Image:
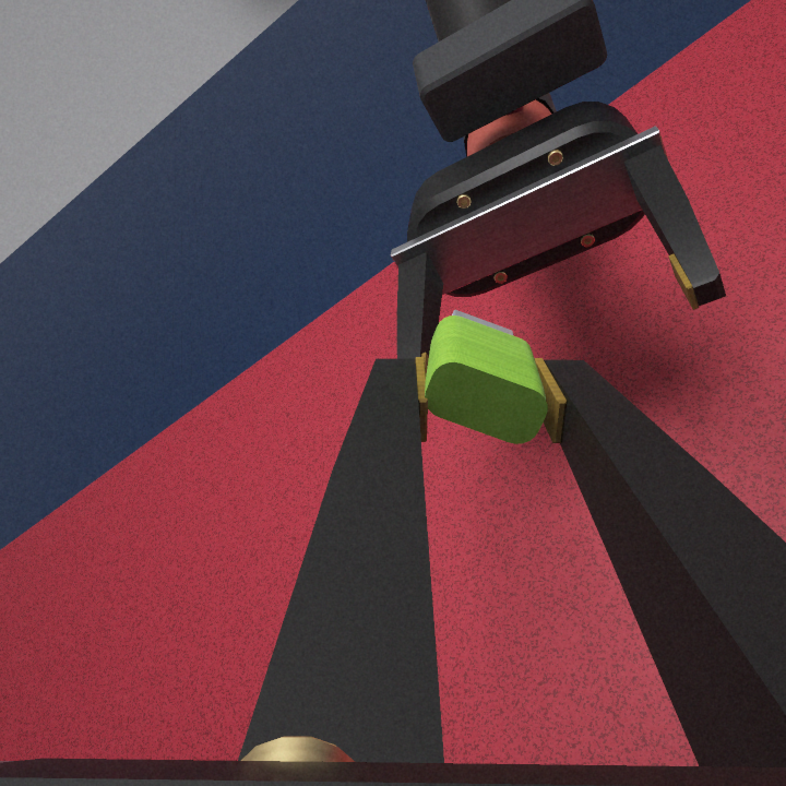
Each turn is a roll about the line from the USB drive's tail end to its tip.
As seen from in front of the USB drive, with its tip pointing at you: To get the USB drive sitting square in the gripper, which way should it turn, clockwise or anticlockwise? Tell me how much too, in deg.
clockwise, 19°
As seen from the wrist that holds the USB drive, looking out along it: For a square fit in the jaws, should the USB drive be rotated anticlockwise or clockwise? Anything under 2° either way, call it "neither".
anticlockwise
